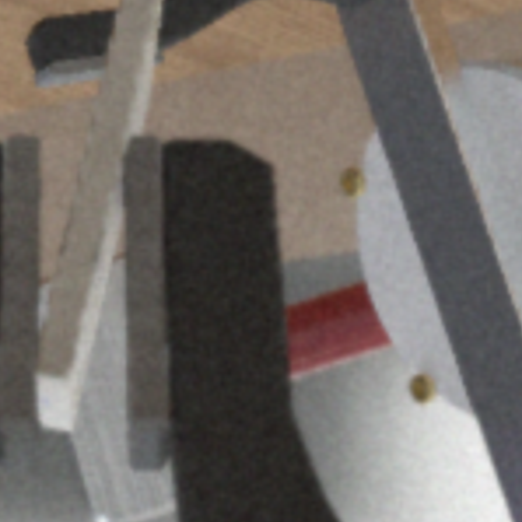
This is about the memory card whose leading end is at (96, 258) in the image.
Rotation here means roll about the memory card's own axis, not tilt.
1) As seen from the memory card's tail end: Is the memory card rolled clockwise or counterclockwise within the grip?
clockwise
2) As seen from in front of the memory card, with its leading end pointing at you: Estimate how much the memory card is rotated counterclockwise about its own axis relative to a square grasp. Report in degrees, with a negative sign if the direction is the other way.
+13
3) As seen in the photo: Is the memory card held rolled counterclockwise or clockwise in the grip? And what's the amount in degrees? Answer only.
13 degrees clockwise
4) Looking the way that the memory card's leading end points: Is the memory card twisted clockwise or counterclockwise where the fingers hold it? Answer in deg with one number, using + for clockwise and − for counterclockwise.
+13
